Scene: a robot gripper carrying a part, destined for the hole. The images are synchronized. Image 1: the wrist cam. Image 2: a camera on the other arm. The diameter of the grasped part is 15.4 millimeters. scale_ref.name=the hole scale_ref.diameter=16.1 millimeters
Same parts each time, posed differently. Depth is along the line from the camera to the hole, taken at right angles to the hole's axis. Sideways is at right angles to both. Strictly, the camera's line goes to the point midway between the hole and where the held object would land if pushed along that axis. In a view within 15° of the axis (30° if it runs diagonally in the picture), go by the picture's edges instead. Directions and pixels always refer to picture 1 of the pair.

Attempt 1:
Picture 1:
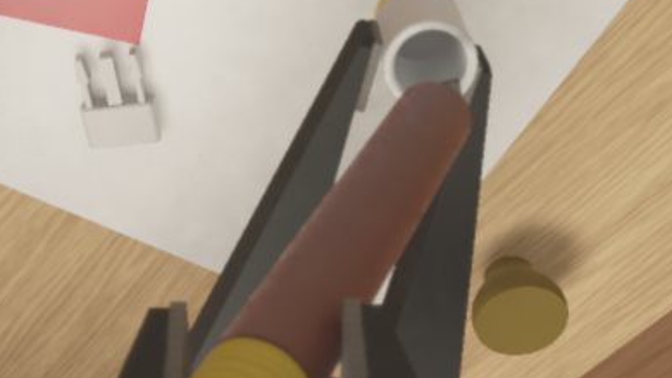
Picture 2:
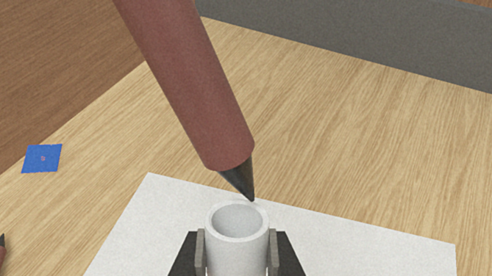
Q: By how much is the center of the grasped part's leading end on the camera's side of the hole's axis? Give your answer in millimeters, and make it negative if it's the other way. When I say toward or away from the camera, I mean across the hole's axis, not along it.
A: -2.5
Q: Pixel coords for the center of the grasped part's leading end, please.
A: (456, 81)
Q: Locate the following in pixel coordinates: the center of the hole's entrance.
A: (430, 65)

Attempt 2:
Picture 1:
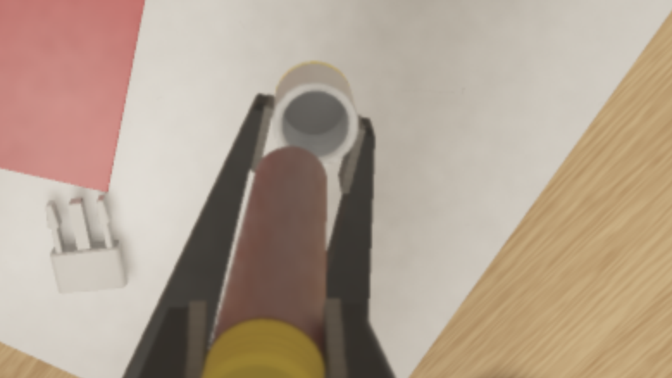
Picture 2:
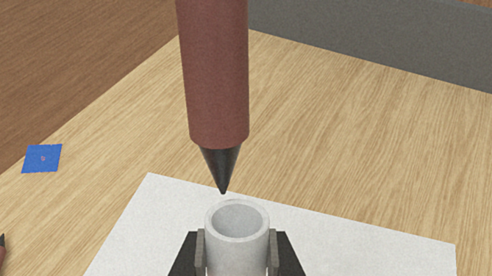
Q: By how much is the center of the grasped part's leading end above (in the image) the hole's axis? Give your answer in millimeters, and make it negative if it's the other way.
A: -4.3
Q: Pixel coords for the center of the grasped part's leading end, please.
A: (293, 158)
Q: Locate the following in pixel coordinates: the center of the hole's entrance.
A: (315, 125)

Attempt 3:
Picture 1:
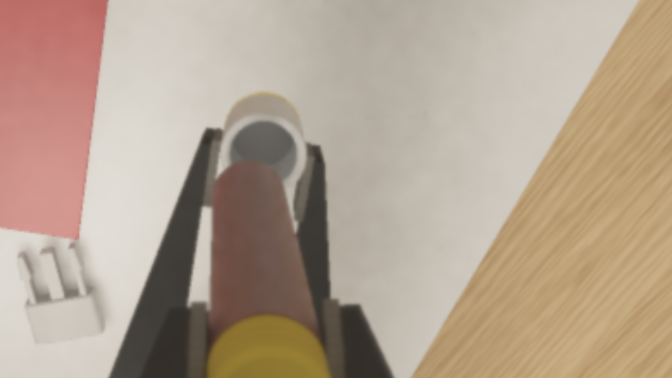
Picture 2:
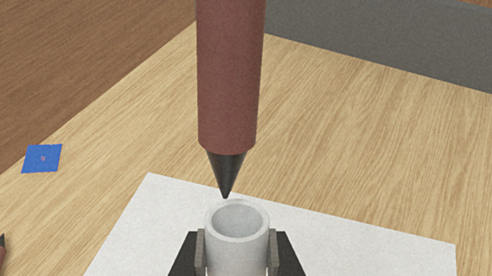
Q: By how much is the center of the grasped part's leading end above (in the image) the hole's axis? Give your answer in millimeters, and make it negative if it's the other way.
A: -2.2
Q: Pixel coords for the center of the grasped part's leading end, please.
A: (246, 174)
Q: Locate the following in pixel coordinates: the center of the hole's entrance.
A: (263, 155)

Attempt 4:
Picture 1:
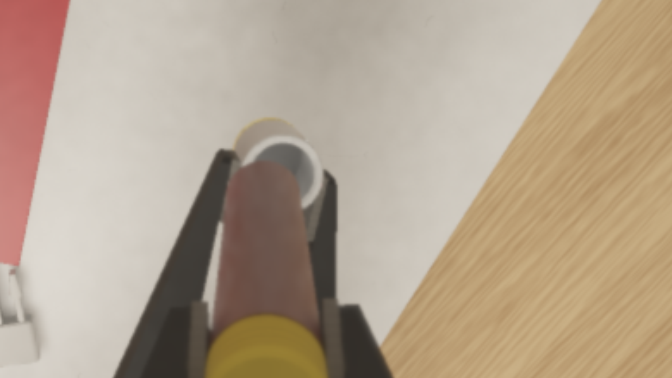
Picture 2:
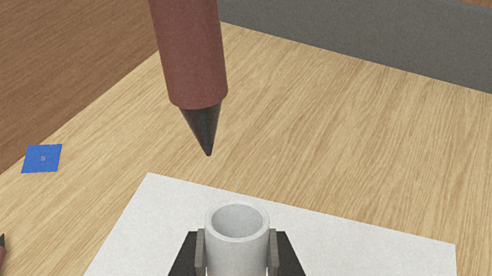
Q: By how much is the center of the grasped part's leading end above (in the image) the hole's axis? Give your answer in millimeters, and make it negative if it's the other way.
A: 4.5
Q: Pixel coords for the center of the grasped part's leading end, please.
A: (262, 174)
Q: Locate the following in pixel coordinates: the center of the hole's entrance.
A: (282, 175)

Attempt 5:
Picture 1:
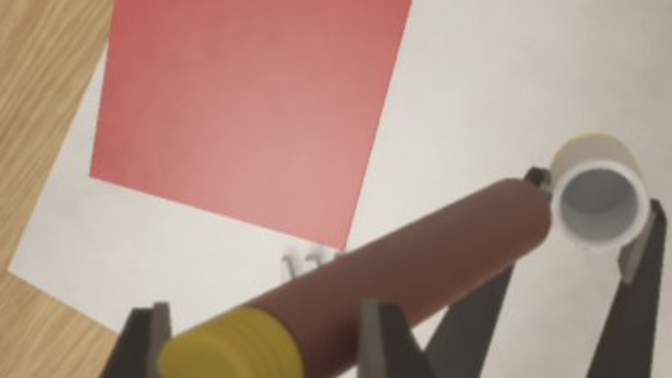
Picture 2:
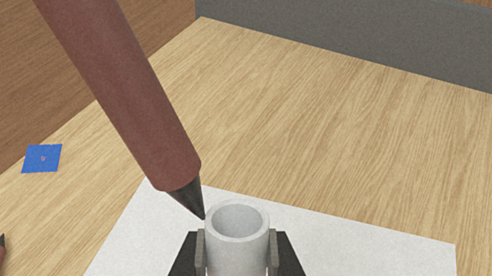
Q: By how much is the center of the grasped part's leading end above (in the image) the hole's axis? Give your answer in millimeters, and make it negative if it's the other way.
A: 1.7
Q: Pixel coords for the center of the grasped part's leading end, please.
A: (549, 196)
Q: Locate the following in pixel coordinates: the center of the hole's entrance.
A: (599, 206)

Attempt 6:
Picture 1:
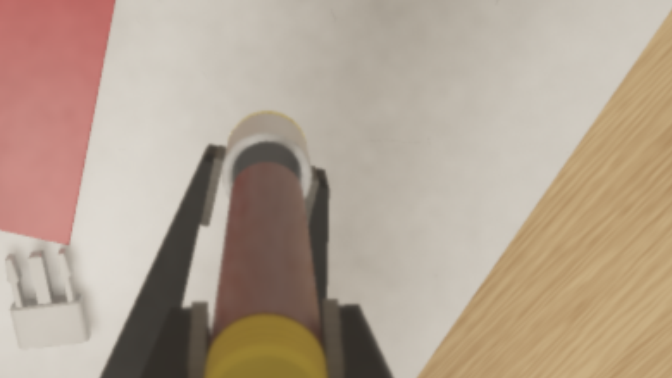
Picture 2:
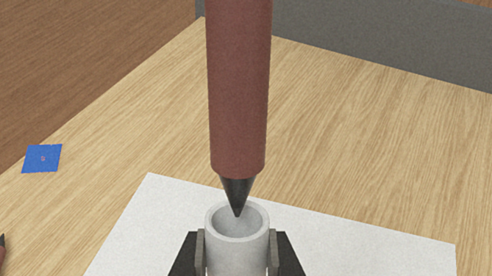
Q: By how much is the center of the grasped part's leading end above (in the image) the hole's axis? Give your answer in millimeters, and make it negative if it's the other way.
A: 0.1
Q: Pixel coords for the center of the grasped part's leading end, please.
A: (267, 176)
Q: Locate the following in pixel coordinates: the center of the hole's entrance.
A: (266, 176)
